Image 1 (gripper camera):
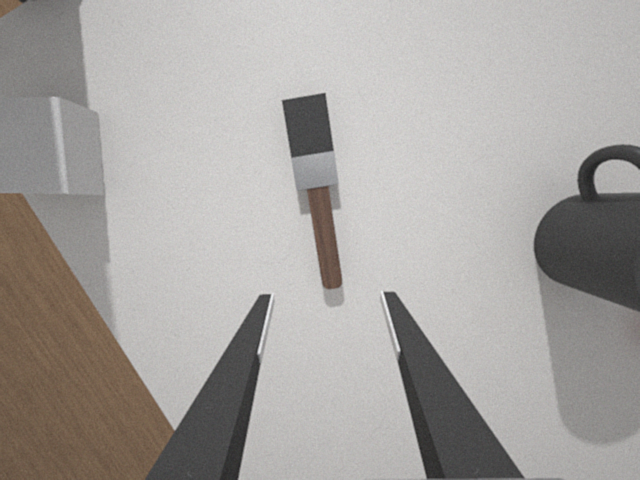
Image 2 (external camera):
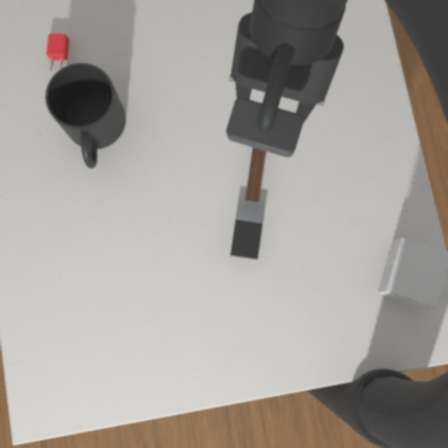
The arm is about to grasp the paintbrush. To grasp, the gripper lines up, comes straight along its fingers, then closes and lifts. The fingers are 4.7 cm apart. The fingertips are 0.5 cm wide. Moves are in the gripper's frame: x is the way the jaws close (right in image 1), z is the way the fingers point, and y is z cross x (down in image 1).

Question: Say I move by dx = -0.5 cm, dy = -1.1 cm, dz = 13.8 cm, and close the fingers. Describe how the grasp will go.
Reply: It's held firmly, and lifts cleanly.

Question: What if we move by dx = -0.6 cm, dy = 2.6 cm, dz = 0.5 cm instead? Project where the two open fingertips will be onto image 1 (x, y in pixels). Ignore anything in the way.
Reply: [269, 332] and [362, 330]

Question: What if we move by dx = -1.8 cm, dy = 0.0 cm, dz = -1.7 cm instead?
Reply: [221, 325] and [340, 323]

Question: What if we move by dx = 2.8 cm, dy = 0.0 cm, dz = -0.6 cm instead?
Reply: [336, 304] and [447, 302]

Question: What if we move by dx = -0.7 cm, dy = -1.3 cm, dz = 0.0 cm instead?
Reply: [254, 273] and [365, 271]
